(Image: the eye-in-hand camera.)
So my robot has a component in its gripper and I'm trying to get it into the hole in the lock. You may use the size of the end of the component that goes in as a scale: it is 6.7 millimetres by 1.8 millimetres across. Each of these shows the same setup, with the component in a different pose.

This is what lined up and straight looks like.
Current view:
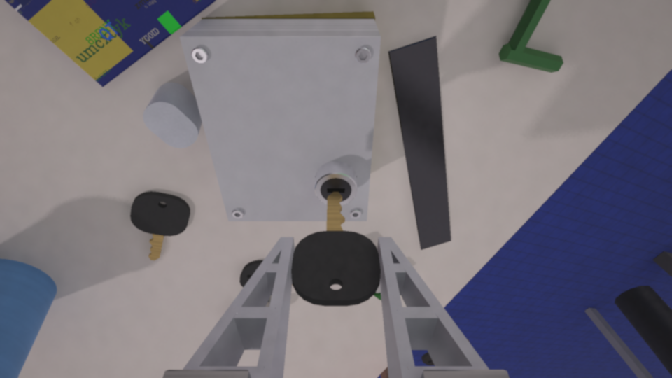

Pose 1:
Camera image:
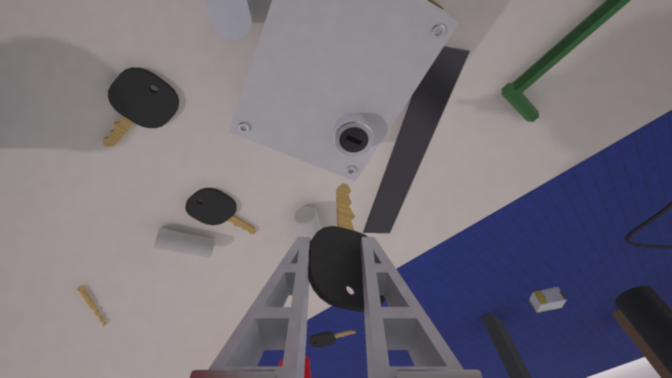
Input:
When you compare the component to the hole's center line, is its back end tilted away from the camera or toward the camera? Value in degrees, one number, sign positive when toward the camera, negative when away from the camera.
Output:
-8.9
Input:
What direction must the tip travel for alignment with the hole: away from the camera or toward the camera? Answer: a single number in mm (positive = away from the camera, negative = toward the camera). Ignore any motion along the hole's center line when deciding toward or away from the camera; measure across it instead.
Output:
-6.3
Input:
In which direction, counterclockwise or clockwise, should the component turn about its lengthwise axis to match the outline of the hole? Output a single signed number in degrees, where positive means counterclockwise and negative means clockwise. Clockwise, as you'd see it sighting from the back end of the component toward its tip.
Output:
-0.6
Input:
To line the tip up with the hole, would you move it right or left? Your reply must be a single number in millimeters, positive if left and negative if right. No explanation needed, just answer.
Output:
-4.9
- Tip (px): (344, 185)
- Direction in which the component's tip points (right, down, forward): [-0.03, -0.73, 0.68]
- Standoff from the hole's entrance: 23.1 mm

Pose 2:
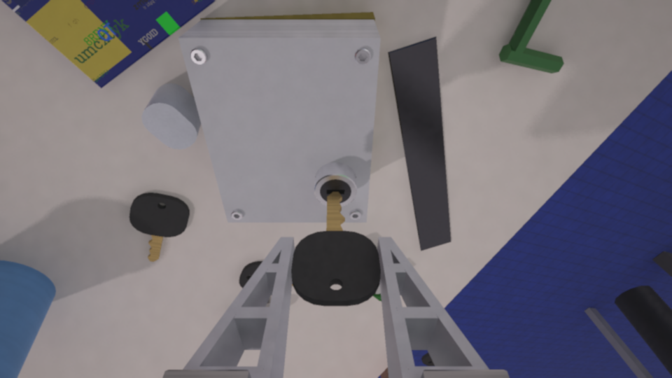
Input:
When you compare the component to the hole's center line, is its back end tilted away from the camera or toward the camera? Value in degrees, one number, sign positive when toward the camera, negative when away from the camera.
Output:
-0.1
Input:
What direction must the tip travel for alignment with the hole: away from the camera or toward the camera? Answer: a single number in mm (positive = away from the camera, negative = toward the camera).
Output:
+0.1
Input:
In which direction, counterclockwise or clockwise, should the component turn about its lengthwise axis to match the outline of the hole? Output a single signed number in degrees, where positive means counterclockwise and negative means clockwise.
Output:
0.0
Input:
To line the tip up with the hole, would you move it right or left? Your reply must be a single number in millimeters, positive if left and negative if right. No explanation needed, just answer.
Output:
+0.1
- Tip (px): (335, 193)
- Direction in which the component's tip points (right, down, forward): [0.00, -0.62, 0.78]
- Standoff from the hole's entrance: 1.3 mm

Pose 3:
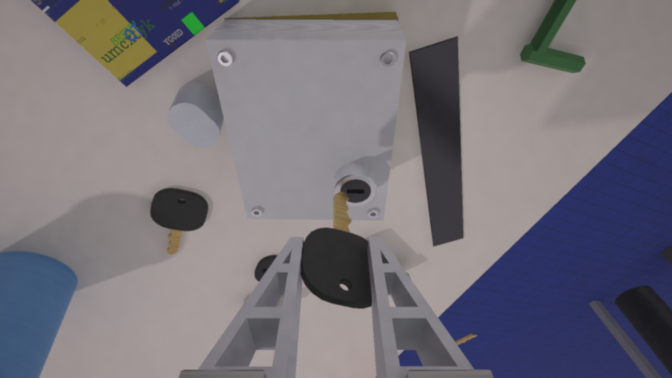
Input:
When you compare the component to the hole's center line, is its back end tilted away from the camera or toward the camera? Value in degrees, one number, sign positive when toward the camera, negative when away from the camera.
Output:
+1.7
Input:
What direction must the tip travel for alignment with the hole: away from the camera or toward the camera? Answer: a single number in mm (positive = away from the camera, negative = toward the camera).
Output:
+1.5
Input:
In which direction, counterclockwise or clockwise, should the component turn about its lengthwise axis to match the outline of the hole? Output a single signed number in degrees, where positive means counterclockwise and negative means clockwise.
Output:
+20.5
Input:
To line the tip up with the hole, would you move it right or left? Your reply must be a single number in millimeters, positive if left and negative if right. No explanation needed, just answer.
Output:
-5.5
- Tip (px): (342, 193)
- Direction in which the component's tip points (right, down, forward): [0.00, -0.62, 0.78]
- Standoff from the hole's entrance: 3.0 mm

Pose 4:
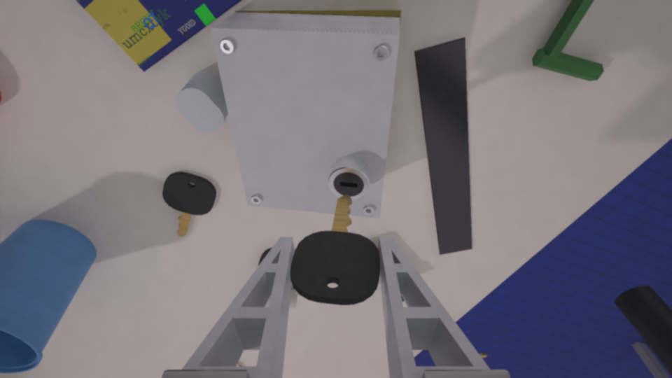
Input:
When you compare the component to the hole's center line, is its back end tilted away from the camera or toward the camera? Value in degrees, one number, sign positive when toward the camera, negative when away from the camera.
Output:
+3.1
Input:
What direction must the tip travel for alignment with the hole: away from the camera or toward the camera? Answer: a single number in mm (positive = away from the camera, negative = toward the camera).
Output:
-1.4
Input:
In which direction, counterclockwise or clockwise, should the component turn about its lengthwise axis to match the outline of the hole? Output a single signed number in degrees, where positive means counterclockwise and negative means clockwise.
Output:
+0.3
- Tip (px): (346, 196)
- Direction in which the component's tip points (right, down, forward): [0.12, -0.58, 0.81]
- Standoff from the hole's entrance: 6.2 mm

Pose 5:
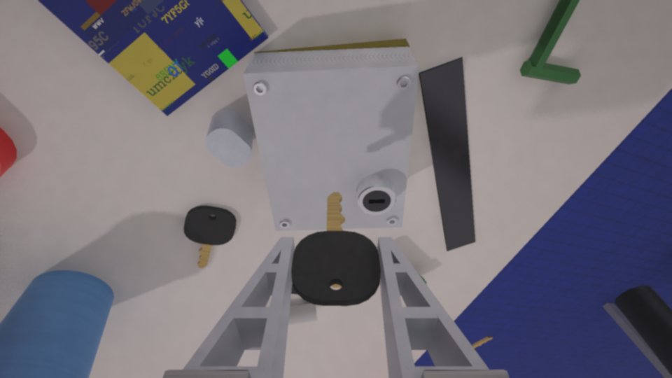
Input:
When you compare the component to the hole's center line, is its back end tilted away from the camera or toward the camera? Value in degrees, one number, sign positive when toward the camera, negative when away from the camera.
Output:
0.0
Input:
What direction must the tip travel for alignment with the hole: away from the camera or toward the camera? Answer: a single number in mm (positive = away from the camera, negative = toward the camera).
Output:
+14.7
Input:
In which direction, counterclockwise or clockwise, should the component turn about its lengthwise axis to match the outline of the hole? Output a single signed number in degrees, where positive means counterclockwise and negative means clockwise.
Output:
+2.3
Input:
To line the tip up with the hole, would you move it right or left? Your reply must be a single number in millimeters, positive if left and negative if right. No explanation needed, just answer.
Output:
-16.8
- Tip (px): (336, 193)
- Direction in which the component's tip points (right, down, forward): [0.00, -0.62, 0.78]
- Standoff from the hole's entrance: 10.7 mm

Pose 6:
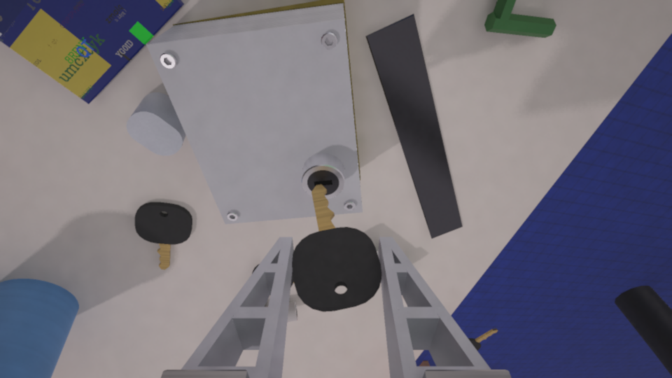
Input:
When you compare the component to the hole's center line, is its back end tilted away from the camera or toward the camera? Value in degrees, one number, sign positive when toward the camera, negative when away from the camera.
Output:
-7.7
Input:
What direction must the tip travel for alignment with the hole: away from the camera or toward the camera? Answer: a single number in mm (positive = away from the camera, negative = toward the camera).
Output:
+0.1
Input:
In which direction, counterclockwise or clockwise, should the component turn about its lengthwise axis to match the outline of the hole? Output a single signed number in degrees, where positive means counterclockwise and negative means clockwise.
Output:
+1.8
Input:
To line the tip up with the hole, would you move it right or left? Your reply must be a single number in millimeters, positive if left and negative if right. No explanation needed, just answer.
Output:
-1.5
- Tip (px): (319, 186)
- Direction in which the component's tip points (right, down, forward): [-0.18, -0.72, 0.67]
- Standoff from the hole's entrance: 2.3 mm

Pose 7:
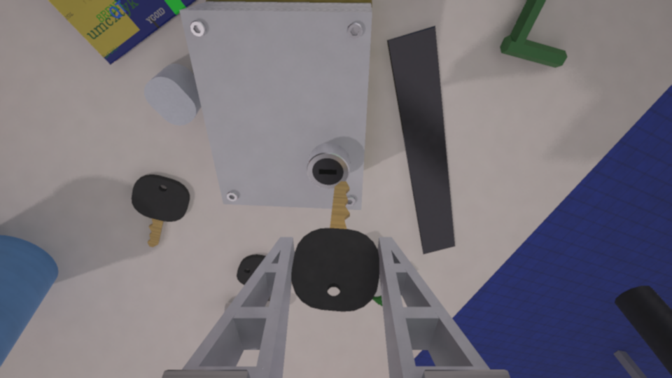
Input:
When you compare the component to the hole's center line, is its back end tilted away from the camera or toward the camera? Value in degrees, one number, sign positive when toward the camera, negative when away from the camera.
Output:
-15.7
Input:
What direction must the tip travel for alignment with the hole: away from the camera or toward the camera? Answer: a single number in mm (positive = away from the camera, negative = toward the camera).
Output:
-0.4
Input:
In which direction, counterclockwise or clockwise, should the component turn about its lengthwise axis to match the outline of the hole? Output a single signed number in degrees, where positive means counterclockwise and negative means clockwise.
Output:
+1.4
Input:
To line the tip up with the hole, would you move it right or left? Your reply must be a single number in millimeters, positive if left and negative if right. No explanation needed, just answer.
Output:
+6.7
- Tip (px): (343, 182)
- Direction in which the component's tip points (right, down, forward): [0.08, -0.76, 0.64]
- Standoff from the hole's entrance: 5.8 mm
